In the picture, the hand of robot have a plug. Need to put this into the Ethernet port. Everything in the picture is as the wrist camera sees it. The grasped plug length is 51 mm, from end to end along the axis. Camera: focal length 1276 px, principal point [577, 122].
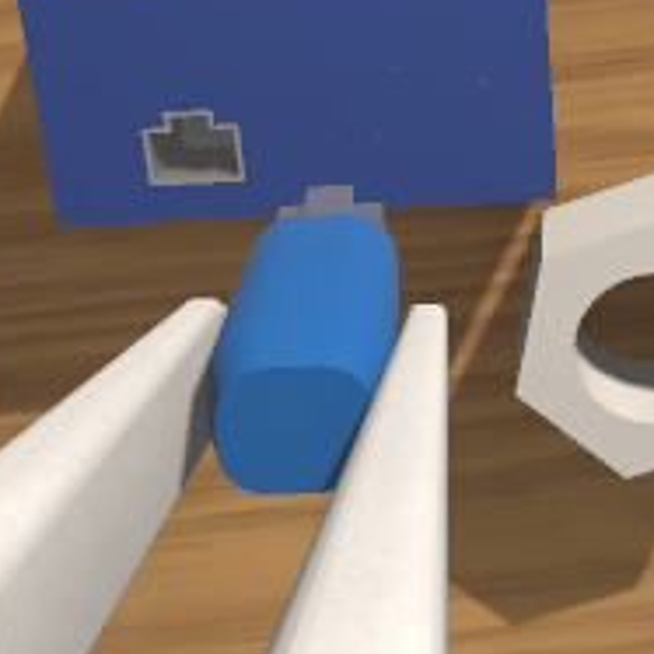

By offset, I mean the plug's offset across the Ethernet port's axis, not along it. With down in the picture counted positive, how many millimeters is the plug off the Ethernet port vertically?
-1.3 mm

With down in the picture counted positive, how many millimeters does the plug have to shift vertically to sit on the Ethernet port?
1.3 mm

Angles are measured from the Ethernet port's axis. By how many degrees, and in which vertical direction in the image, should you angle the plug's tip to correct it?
4° up

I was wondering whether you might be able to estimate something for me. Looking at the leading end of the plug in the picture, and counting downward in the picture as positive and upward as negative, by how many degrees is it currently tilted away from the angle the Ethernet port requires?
+4°

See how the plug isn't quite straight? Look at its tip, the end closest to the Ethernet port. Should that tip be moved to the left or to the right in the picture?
Right

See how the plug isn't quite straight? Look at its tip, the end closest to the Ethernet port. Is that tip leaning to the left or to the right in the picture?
Left
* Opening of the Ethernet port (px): [193, 155]
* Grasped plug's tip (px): [332, 231]
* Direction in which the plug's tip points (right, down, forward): [-0.13, -0.22, 0.97]
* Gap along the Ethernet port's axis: 32.9 mm
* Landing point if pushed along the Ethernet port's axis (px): [371, 145]
